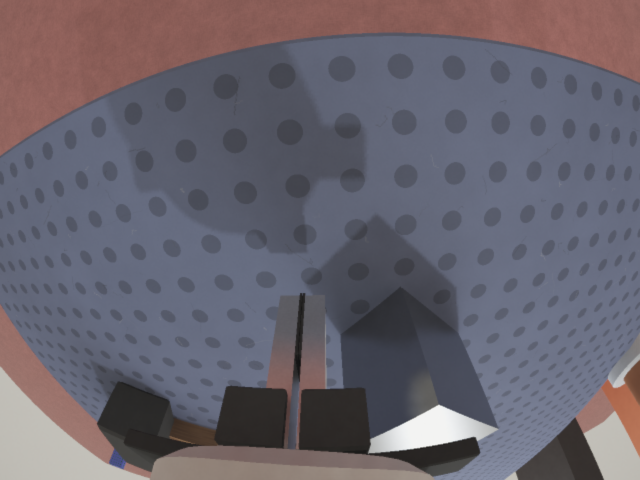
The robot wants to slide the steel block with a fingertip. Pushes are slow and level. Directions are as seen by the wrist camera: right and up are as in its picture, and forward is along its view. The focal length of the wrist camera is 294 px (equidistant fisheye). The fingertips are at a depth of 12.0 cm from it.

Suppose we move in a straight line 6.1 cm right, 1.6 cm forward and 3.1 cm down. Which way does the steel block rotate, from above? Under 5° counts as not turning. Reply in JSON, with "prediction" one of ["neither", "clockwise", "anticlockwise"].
{"prediction": "clockwise"}

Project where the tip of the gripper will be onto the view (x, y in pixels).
[425, 356]

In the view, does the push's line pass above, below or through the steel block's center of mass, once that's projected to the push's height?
Above it
